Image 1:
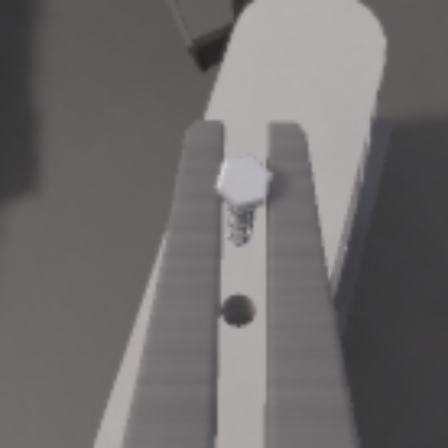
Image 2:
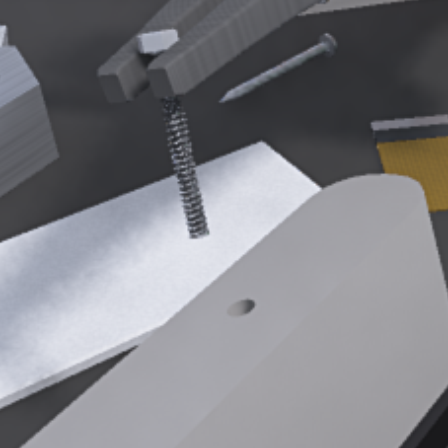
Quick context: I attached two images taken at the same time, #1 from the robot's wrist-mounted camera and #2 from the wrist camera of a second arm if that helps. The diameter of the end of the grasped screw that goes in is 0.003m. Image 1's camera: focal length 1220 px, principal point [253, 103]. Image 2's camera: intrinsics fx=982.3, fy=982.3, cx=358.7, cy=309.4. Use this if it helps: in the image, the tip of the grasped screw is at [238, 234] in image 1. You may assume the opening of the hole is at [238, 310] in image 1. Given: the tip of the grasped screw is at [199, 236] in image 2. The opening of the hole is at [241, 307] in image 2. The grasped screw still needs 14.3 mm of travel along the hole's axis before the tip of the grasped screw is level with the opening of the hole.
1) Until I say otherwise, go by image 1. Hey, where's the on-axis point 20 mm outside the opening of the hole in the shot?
[239, 236]

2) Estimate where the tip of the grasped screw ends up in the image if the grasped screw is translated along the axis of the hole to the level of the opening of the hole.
[238, 286]

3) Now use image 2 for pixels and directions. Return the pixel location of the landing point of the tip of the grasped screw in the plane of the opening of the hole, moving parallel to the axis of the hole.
[232, 320]

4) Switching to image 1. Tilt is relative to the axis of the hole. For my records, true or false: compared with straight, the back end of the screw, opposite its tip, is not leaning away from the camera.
True

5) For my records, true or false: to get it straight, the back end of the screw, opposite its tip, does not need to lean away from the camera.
False

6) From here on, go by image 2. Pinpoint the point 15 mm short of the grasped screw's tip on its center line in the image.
[176, 125]

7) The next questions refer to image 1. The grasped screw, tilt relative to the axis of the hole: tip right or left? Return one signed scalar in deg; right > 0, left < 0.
-1

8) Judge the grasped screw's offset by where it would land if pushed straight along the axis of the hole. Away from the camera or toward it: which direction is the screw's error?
Away from the camera.

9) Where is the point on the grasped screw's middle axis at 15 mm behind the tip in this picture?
[241, 206]

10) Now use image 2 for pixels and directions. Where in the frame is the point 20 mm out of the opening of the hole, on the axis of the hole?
[195, 187]
